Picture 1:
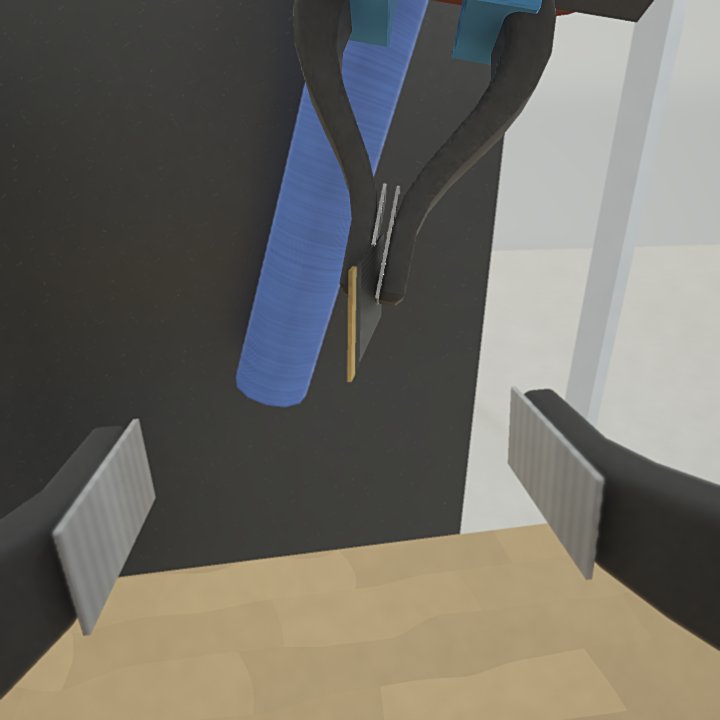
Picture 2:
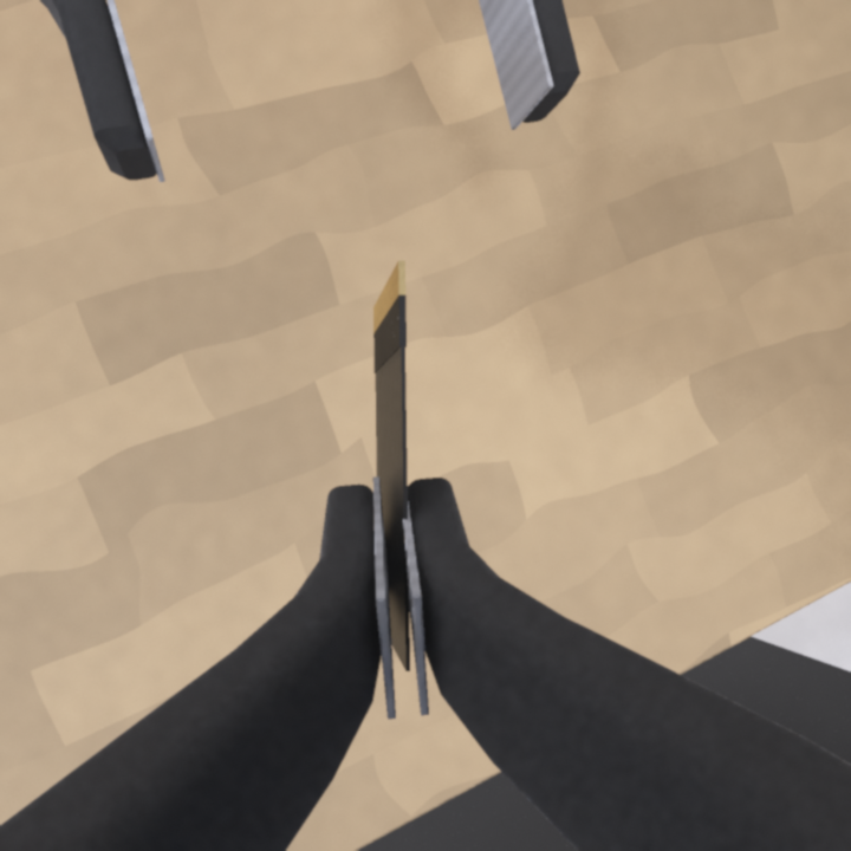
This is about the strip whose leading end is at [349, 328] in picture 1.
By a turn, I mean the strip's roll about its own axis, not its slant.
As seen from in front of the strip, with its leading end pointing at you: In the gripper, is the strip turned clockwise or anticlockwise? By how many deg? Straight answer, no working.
Anticlockwise, 8 degrees
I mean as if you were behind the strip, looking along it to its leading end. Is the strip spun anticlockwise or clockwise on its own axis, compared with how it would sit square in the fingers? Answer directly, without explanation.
Clockwise
